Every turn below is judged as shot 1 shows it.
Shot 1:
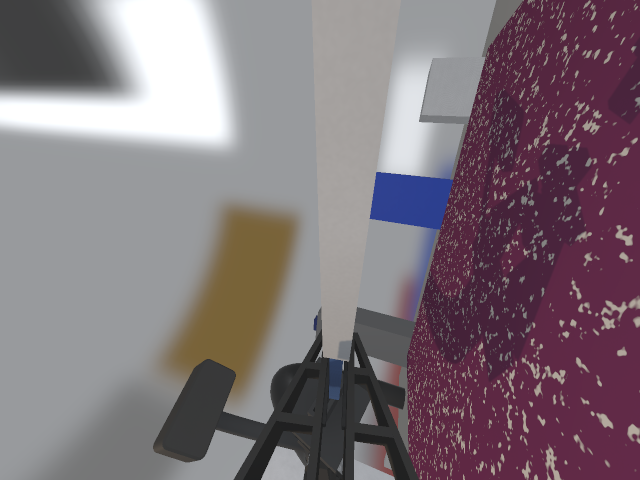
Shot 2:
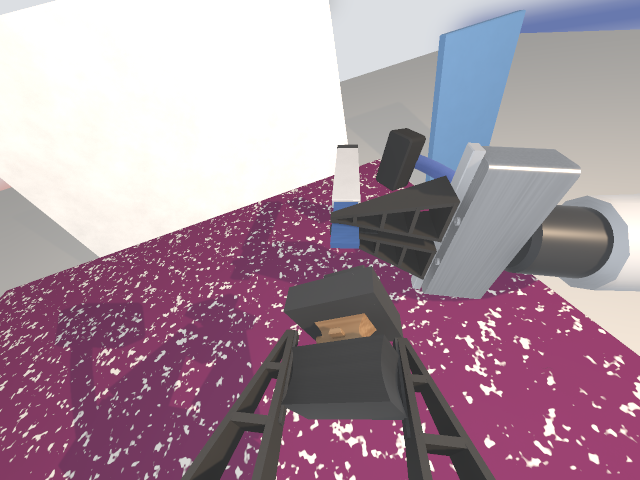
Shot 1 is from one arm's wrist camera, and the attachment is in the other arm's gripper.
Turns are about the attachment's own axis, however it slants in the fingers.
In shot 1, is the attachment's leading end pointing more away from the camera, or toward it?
Toward
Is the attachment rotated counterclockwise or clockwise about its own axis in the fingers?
Clockwise
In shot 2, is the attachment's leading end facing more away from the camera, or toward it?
Away
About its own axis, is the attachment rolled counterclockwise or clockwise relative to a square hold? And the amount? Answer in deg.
Clockwise, 25°
